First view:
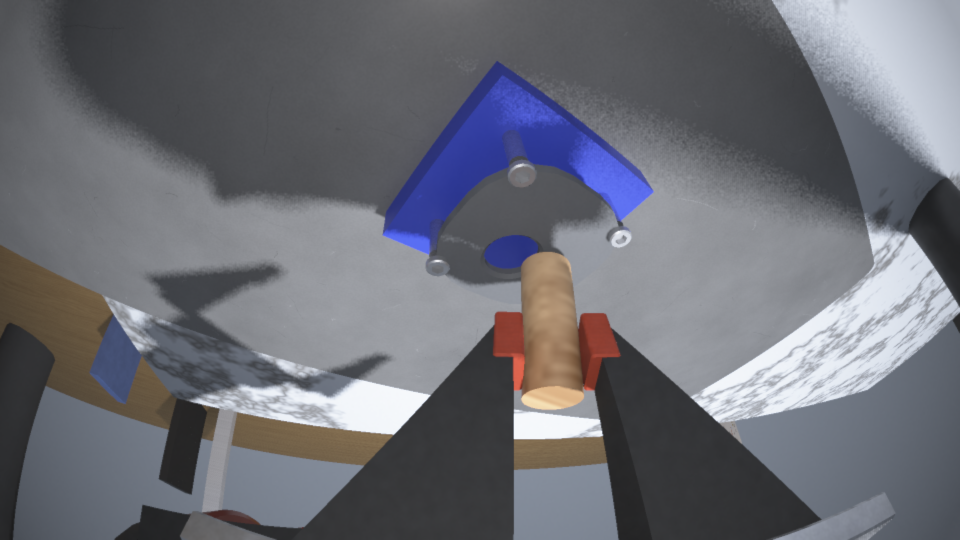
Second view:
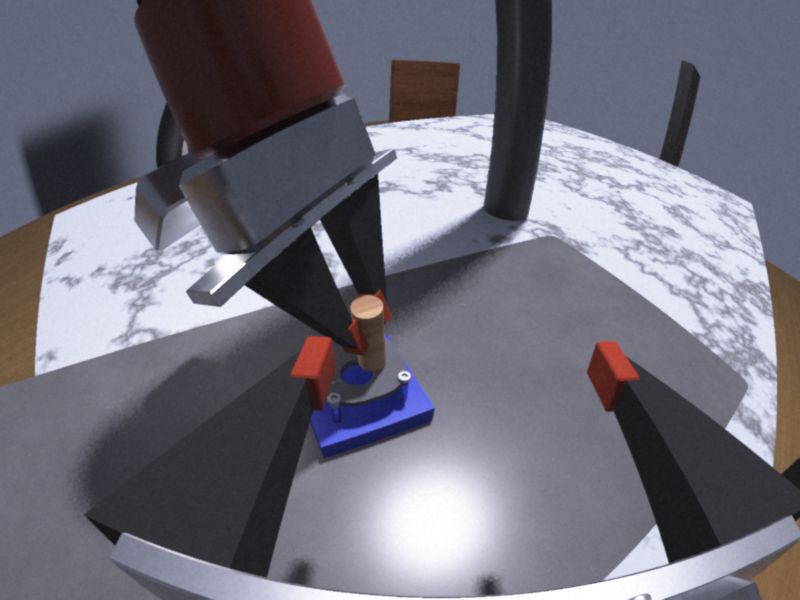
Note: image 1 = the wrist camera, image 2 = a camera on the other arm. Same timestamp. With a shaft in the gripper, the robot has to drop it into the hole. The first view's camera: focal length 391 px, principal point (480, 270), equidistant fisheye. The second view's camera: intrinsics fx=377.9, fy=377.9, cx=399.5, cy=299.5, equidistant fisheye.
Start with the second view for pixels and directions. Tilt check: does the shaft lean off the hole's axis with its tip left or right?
Right
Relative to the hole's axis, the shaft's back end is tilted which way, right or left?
Left
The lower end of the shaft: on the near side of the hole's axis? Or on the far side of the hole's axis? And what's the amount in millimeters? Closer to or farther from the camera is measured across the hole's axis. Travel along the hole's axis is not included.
Far side, 6.4 mm
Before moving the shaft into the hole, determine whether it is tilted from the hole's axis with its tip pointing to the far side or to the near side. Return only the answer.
Far side
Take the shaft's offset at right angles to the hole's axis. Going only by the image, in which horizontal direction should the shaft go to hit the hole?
Leftward
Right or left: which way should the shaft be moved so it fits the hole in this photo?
left
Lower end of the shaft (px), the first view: (545, 269)
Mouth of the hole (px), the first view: (512, 258)
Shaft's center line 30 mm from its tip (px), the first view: (551, 361)
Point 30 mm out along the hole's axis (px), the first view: (528, 349)
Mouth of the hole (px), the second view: (357, 372)
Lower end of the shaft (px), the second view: (372, 359)
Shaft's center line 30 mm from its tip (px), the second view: (368, 321)
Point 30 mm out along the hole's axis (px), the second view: (355, 329)
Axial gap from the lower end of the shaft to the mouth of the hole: 2.3 mm
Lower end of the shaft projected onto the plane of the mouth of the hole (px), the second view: (372, 362)
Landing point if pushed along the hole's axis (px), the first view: (544, 263)
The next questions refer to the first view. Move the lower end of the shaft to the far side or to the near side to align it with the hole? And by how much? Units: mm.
Near side, 5.2 mm
